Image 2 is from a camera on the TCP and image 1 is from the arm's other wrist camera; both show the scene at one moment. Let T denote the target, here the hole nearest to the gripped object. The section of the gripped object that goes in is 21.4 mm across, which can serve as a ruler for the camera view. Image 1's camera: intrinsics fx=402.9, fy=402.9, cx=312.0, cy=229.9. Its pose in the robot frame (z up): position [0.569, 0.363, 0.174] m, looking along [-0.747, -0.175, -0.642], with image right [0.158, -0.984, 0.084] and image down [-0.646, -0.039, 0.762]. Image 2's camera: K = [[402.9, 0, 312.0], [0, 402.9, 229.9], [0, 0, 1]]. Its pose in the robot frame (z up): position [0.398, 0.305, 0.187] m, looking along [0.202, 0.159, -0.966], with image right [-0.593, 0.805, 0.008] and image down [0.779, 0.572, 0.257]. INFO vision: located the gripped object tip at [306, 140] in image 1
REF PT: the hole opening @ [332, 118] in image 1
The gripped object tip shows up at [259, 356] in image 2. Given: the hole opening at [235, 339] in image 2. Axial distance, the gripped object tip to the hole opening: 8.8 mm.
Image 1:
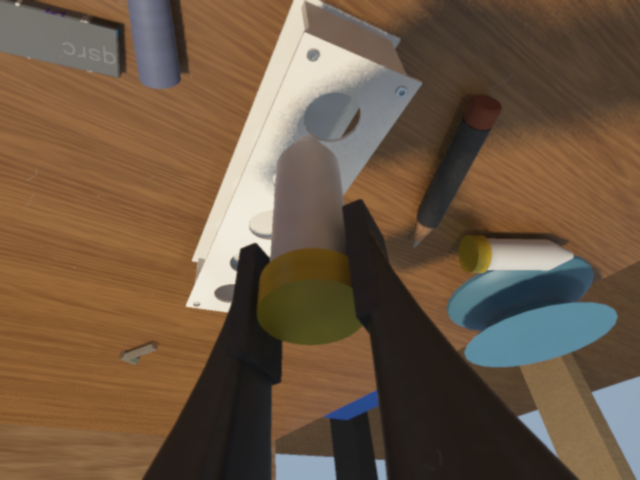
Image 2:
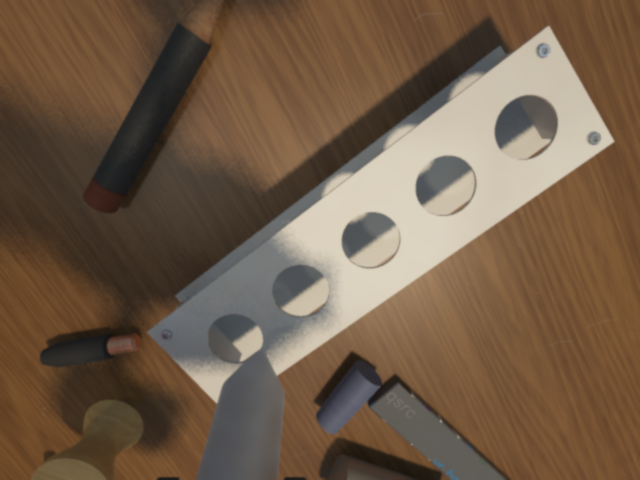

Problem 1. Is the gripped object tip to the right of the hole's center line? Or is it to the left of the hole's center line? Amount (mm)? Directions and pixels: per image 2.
10.9 mm right
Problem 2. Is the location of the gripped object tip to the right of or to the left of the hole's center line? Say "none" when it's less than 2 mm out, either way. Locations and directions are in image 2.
right
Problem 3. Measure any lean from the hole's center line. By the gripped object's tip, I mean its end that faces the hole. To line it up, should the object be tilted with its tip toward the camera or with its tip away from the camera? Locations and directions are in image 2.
Tilt it 8° with its tip away from the camera.
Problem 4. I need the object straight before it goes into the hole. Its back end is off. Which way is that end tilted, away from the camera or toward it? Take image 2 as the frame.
Away from the camera.
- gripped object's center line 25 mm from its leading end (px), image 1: [308, 180]
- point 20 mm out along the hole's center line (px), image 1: [339, 151]
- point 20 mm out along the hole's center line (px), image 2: [224, 369]
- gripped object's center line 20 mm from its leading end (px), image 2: [252, 397]
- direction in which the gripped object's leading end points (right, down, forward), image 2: [0.00, -0.38, 0.92]
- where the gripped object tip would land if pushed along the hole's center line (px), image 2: [262, 344]
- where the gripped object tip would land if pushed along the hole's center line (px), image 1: [304, 126]
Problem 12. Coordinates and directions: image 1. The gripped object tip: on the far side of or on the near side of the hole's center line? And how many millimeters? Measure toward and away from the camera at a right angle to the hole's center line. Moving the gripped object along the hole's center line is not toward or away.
1.4 mm to the far side
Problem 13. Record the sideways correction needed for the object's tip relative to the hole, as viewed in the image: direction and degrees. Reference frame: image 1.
Left, 2°
